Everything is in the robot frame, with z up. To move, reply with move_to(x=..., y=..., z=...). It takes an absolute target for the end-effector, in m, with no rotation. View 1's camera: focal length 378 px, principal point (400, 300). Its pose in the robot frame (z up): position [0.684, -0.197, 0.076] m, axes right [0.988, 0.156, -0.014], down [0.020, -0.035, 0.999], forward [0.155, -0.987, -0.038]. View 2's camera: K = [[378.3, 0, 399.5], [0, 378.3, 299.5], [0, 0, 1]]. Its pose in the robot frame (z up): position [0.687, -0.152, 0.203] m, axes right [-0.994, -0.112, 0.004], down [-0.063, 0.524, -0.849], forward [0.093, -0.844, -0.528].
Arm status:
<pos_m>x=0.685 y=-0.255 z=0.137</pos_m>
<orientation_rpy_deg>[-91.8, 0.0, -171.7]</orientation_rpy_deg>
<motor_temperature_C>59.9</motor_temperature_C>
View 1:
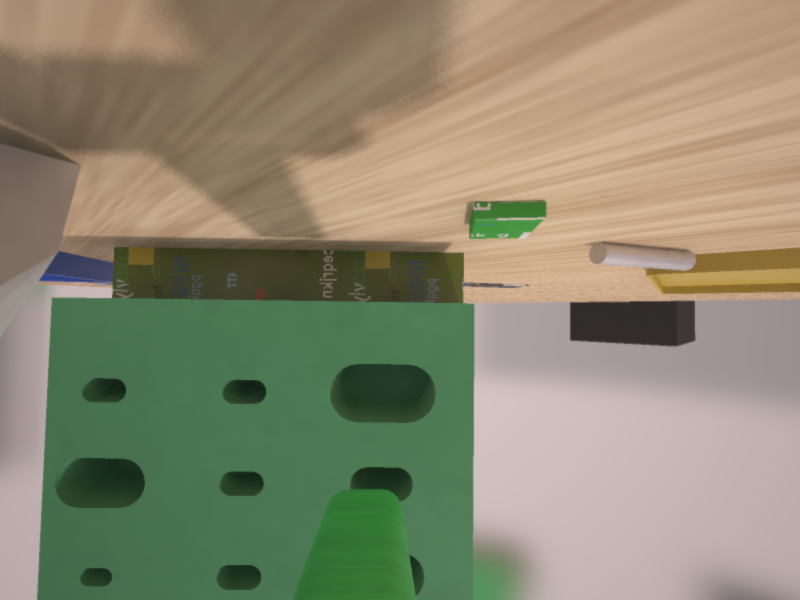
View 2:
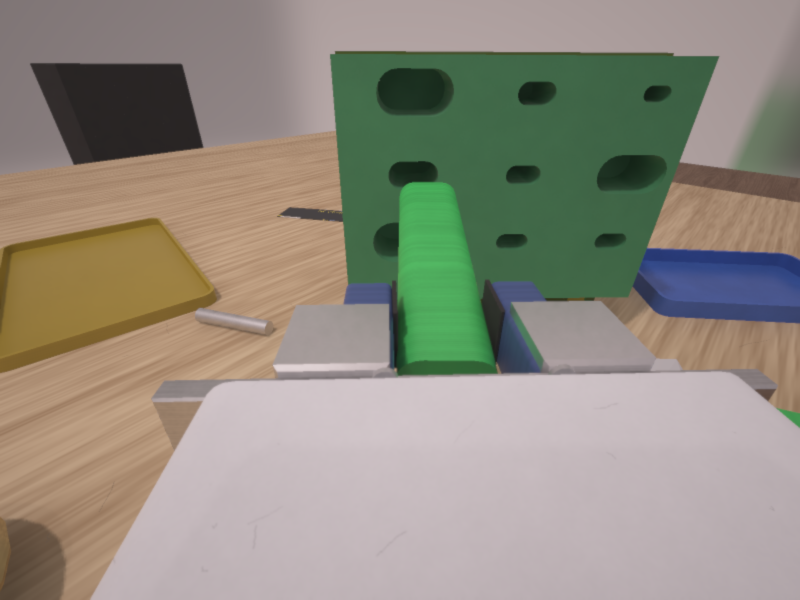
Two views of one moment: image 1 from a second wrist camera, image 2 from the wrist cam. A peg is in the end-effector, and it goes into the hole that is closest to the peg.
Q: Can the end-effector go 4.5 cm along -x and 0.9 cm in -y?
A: move_to(x=0.640, y=-0.264, z=0.137)
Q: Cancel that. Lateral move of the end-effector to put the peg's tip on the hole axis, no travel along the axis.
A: move_to(x=0.690, y=-0.254, z=0.140)
